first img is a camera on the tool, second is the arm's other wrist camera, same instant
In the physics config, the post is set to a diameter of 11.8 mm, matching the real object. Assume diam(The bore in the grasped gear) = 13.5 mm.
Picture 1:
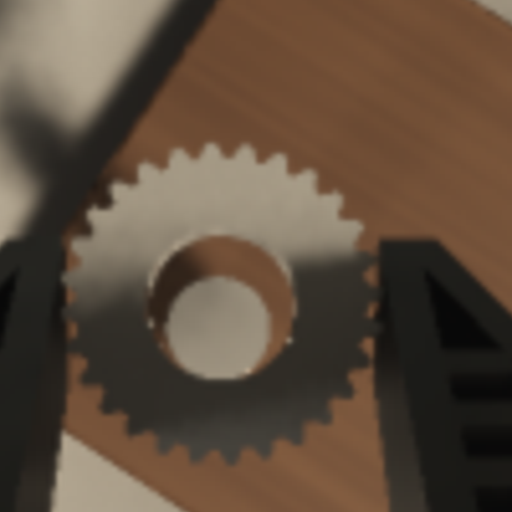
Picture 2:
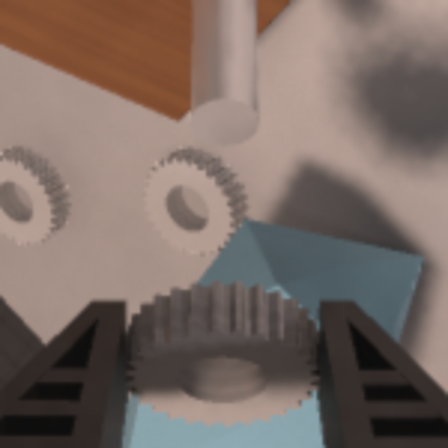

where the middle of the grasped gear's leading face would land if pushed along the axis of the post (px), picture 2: (223, 123)
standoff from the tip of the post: 42.2 mm
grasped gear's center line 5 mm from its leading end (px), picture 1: (221, 305)
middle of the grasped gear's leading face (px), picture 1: (221, 307)
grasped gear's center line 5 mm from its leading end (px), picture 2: (222, 362)
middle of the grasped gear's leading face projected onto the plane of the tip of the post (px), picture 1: (221, 326)
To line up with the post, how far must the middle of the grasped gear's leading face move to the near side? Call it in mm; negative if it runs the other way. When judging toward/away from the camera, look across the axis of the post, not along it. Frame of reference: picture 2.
0.3
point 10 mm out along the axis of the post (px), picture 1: (218, 324)
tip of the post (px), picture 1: (218, 328)
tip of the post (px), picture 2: (224, 122)
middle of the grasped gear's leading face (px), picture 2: (222, 334)
